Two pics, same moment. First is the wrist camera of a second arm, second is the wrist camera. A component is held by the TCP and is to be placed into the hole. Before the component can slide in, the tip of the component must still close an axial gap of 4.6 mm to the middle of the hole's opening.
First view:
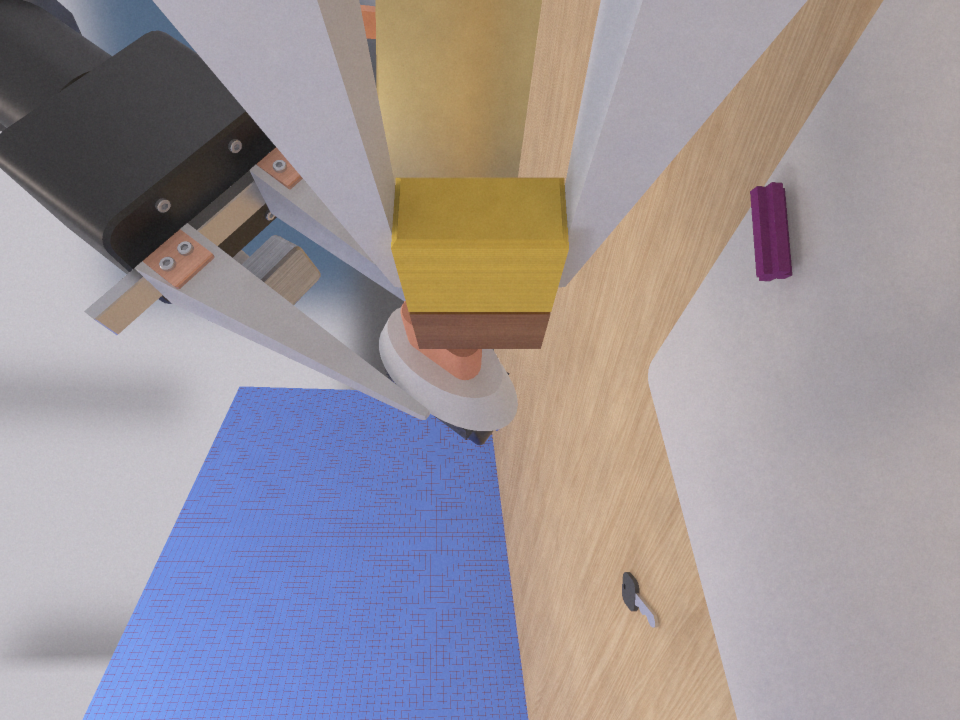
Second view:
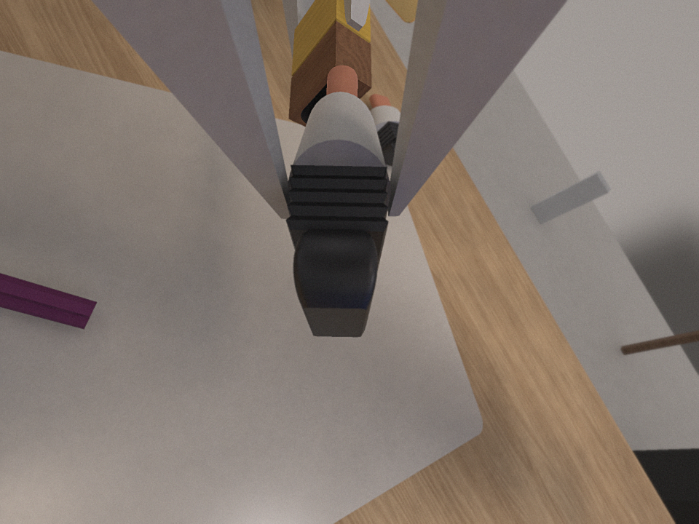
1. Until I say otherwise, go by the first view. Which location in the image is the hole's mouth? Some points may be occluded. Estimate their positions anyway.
(479, 321)
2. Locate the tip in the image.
(440, 325)
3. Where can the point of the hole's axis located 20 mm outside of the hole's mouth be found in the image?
(479, 349)
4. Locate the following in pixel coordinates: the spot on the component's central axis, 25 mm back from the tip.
(444, 355)
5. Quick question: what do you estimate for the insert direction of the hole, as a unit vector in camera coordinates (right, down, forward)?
[0.00, -0.36, -0.93]
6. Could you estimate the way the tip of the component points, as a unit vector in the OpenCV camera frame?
[0.02, -0.33, -0.94]
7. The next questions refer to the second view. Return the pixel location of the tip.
(342, 95)
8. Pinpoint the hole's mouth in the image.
(327, 104)
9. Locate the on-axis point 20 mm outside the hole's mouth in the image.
(326, 148)
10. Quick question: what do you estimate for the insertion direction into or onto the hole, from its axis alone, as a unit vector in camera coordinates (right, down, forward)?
[0.00, -0.94, 0.34]
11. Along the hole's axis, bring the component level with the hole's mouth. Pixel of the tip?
(342, 85)
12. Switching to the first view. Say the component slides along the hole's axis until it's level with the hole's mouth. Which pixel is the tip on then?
(439, 318)
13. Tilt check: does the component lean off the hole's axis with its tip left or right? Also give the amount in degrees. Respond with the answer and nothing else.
1° right
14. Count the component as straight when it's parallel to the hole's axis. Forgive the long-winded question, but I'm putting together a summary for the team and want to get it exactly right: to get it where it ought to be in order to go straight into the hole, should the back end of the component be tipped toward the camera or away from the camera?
Toward
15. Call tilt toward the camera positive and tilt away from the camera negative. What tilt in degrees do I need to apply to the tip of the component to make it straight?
-2°
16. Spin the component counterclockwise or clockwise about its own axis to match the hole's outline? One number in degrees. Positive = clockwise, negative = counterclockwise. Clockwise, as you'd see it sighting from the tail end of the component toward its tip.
36
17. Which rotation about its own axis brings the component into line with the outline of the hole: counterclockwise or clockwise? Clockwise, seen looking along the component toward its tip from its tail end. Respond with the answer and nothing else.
Clockwise
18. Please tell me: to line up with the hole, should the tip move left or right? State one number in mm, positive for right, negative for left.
10.9
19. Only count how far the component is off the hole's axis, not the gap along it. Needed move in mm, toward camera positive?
2.0 mm
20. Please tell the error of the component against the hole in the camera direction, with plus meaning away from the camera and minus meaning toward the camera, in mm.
+2.0 mm
